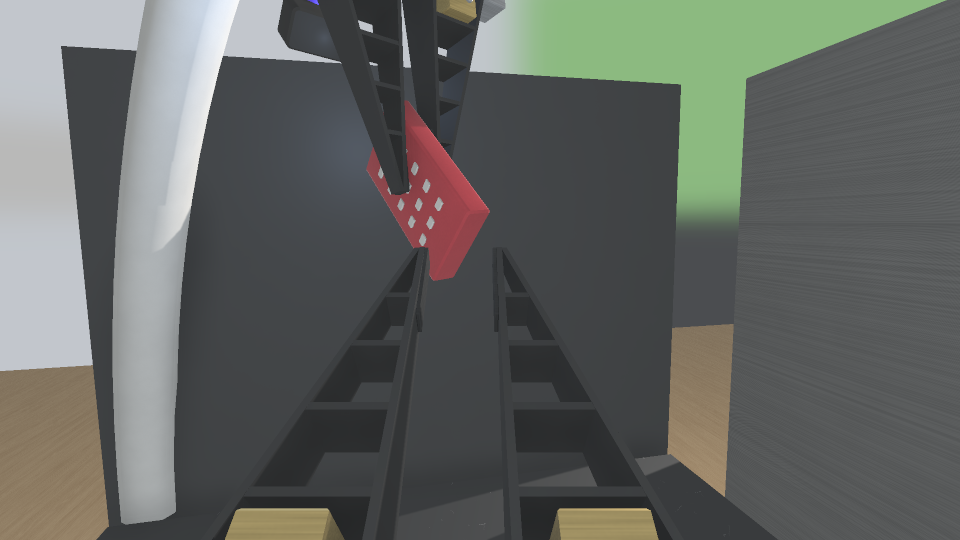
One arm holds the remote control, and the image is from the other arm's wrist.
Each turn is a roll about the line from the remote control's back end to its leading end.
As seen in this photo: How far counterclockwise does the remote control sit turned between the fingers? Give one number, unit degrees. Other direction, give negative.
5.3

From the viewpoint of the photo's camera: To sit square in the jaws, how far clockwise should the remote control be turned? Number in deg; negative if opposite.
5.3

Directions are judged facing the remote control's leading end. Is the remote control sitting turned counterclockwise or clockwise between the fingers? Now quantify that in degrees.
counterclockwise, 5.3°
